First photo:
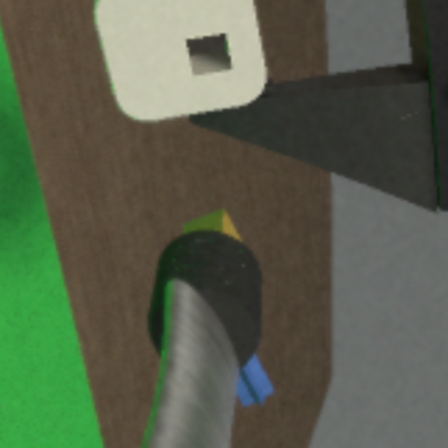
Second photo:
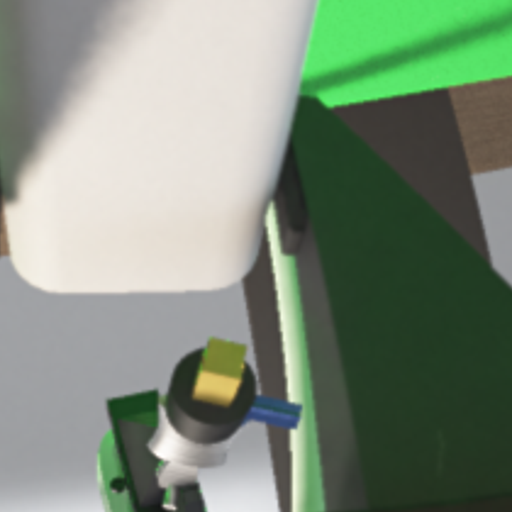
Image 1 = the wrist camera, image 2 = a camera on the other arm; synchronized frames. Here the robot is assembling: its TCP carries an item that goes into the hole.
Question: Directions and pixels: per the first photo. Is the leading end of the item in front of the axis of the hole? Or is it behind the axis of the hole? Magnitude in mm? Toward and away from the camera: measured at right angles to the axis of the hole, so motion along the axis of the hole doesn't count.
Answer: Behind, 14 mm

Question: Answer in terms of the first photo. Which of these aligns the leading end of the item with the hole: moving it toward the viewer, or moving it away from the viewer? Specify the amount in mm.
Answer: Toward, 14 mm

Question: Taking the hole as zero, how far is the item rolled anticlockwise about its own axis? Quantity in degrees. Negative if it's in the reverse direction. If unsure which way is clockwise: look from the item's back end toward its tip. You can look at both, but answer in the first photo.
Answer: 16

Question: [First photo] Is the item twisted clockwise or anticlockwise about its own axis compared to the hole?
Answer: Anticlockwise

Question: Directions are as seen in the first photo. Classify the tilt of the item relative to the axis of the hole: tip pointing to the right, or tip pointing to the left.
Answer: Right

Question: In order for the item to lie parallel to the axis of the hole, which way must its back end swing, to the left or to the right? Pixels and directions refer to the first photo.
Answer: Right

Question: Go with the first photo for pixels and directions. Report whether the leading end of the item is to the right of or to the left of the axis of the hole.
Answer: Left

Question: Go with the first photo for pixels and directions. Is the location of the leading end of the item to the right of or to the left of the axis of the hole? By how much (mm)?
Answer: Left, 5 mm

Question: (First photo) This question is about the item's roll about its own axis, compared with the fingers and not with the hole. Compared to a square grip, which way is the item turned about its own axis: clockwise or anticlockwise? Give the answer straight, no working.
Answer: Anticlockwise

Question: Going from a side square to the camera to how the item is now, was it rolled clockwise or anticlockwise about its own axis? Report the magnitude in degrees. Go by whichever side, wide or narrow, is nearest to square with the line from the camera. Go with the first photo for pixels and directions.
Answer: Anticlockwise, 31 degrees
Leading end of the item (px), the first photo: (213, 232)
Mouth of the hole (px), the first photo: (209, 54)
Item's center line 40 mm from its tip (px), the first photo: (198, 387)
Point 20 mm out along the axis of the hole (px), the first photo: (218, 88)
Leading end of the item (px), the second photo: (225, 358)
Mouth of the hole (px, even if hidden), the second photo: (155, 221)
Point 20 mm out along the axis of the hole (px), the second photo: (146, 310)
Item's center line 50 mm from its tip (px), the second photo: (192, 439)
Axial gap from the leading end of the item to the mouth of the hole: 45 mm
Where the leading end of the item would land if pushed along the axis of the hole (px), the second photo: (270, 183)
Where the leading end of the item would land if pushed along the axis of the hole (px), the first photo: (195, 128)

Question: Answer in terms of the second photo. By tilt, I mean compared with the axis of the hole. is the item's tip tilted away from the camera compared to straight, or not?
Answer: no

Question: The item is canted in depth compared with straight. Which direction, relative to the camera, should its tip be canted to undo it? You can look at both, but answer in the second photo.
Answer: Away from the camera

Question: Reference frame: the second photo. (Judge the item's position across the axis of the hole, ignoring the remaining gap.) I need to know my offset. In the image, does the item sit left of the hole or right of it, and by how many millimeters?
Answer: Right of it, 12 mm

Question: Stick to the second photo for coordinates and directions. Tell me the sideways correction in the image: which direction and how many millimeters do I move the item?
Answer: Left, 12 mm
